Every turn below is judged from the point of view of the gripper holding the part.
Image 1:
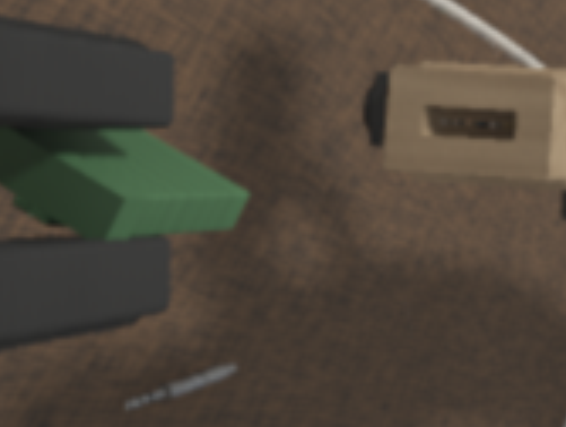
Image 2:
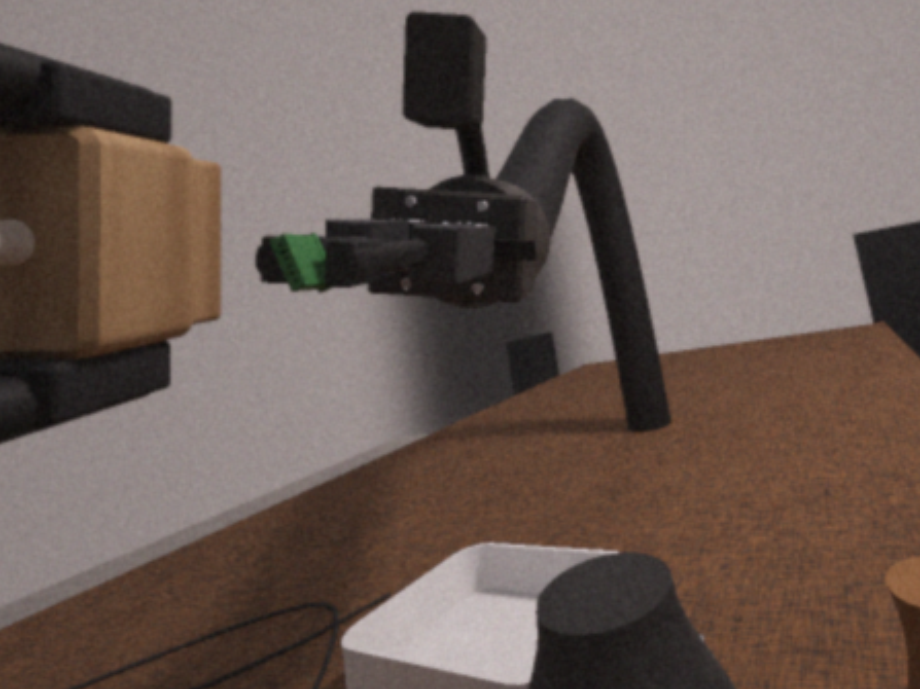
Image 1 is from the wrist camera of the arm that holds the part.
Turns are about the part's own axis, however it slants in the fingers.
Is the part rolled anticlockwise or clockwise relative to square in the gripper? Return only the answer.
clockwise
